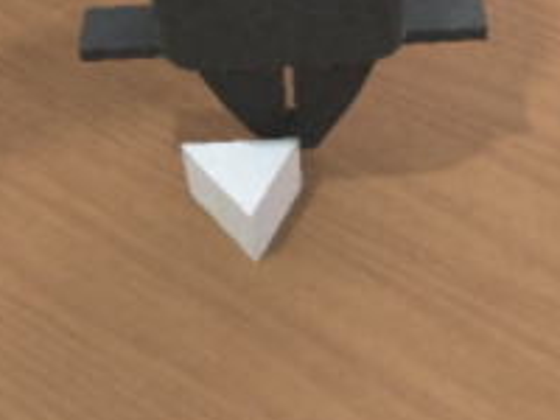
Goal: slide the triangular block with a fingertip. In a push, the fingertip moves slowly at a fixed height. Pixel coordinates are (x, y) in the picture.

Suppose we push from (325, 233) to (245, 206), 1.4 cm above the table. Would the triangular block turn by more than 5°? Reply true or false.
true
